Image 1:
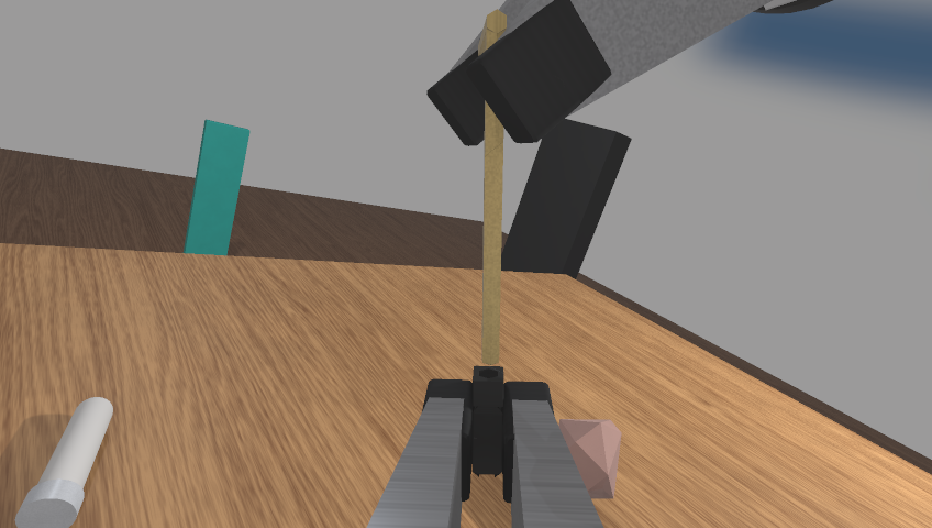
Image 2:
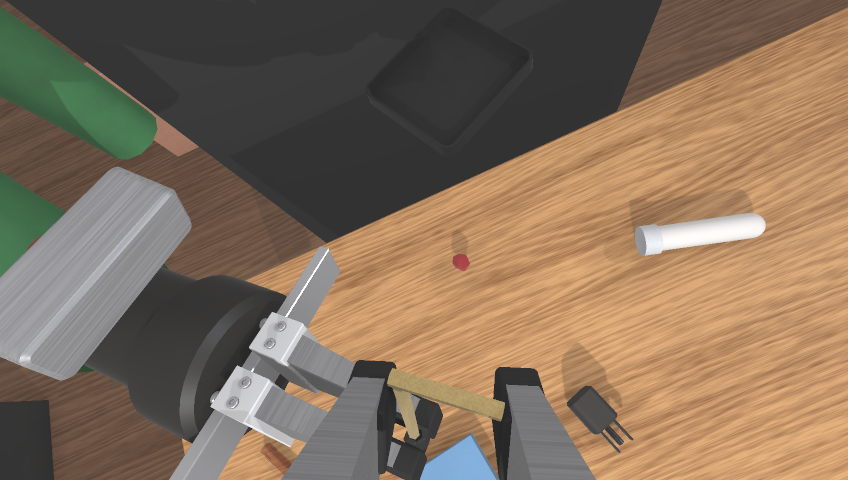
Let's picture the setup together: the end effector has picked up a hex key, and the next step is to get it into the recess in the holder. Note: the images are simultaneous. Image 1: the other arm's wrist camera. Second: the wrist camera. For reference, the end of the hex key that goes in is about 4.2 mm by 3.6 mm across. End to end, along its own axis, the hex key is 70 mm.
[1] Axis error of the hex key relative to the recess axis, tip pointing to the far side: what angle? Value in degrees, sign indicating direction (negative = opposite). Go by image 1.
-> 0
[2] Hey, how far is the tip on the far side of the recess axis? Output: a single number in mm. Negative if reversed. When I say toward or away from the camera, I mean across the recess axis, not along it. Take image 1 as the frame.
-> -0.5
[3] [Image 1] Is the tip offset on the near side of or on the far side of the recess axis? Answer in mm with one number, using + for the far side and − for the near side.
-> -0.5
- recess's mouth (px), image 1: (488, 373)
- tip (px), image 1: (490, 361)
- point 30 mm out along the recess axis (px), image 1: (490, 240)
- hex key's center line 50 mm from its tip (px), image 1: (494, 124)
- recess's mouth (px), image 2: (416, 434)
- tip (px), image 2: (413, 433)
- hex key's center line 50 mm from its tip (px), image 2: (404, 399)
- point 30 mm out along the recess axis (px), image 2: (411, 417)
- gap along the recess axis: 3.1 mm
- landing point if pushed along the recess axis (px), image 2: (414, 434)
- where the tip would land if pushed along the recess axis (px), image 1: (490, 374)
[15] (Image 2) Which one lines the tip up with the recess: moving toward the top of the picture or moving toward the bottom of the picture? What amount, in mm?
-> up, 0.2 mm
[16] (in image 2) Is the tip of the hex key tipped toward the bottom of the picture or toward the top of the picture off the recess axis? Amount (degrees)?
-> 0°
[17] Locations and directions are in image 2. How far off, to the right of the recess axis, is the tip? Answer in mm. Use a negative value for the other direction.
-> -0.6
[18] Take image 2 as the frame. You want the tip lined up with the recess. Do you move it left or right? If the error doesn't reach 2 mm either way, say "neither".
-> neither
